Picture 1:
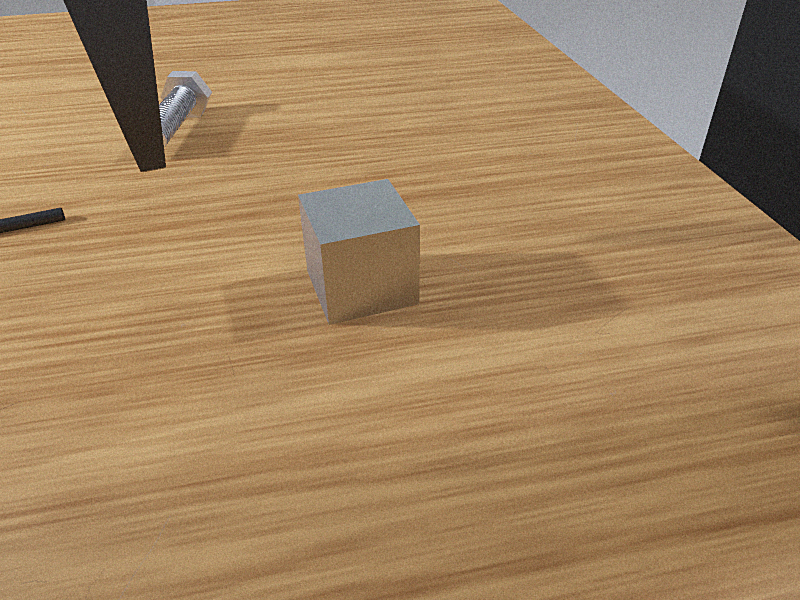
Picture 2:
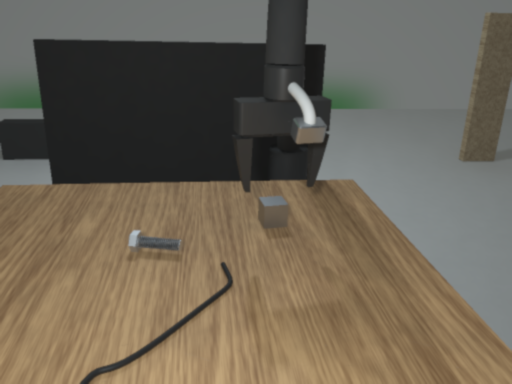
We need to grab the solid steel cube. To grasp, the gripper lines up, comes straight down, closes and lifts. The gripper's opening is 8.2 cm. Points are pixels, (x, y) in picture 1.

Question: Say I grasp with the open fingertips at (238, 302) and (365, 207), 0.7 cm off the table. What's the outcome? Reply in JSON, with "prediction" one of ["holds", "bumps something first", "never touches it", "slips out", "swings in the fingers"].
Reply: {"prediction": "slips out"}
